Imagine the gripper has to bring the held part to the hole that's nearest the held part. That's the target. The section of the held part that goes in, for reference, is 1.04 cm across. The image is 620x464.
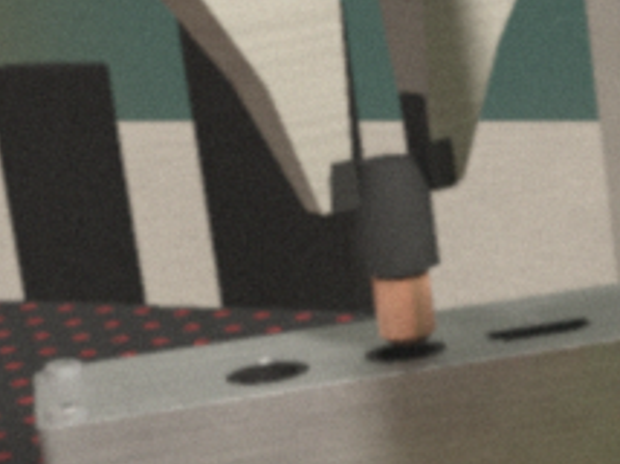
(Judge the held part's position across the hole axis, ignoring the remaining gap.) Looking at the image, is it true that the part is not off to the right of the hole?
No
